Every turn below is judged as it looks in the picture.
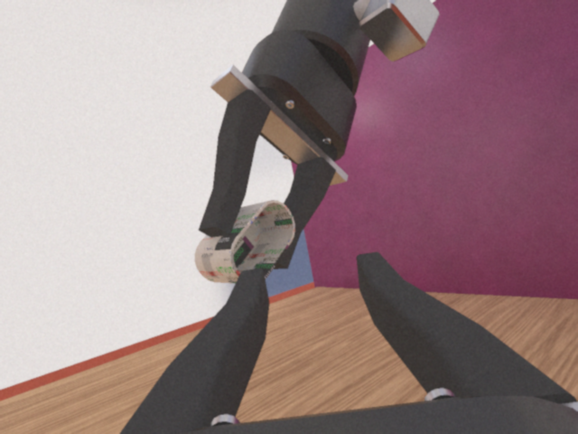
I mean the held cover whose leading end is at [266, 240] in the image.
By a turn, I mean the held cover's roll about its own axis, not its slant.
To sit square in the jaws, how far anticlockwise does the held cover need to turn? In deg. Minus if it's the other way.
19

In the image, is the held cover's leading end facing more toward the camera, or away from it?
Toward
